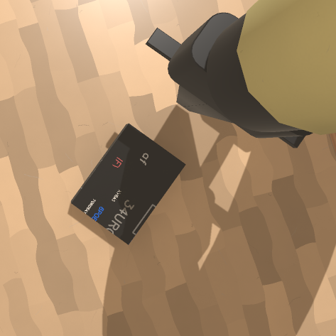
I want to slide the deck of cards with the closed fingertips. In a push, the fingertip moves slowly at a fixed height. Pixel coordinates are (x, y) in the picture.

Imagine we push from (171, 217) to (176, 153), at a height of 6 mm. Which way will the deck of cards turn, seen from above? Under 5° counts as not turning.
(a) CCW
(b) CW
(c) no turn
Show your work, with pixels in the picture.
In the picture, it goes mostly up.
The center of mass is at (127, 183).
The push's line passes right of the center of mass.
Pushing up, right of the center of mass, turns it counterclockwise.
Answer: a
